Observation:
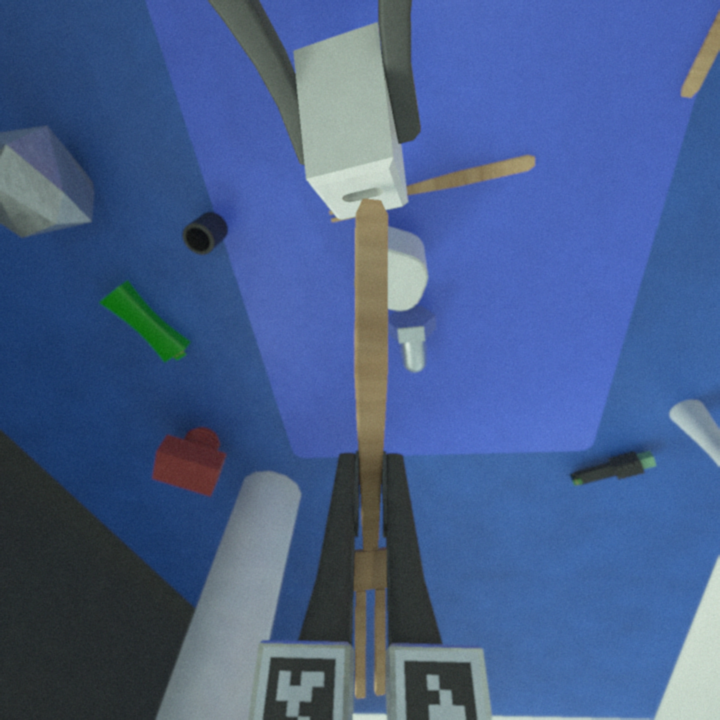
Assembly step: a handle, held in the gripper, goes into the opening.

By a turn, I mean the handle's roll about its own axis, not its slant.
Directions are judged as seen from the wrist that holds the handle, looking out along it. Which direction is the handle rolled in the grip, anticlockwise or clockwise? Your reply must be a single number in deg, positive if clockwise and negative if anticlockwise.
13

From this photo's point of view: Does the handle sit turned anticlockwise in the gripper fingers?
no

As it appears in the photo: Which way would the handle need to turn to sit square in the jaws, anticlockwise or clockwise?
anticlockwise
